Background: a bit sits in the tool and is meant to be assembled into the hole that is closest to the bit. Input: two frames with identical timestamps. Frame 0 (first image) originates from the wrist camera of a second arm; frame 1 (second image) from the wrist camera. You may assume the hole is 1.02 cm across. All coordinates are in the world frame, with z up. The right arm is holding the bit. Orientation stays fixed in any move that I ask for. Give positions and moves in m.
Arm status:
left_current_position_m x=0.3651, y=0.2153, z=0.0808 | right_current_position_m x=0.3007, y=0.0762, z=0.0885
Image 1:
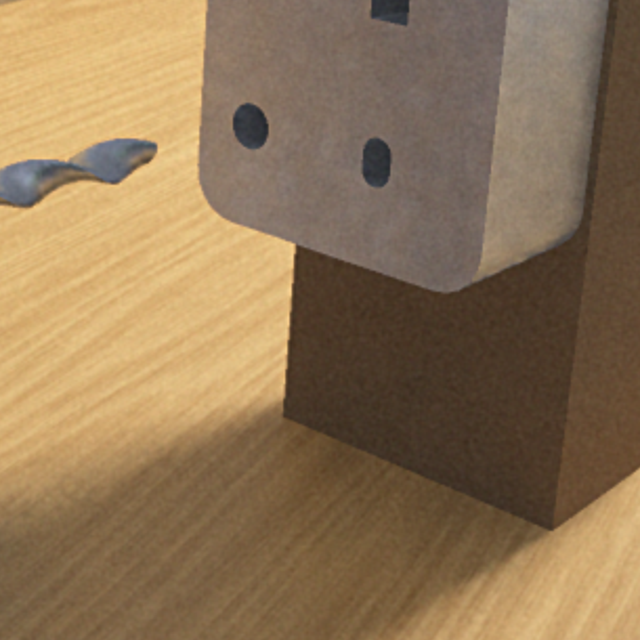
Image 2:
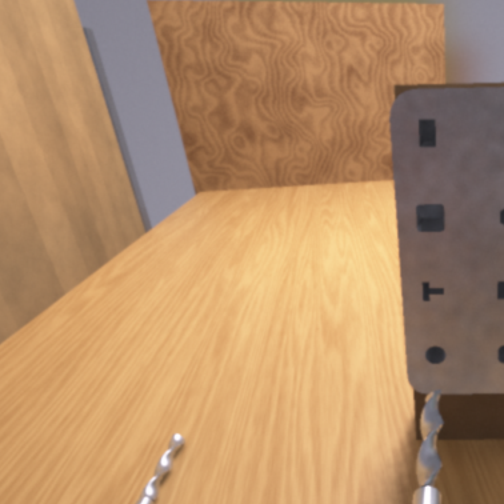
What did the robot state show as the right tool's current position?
x=0.3007, y=0.0762, z=0.0885
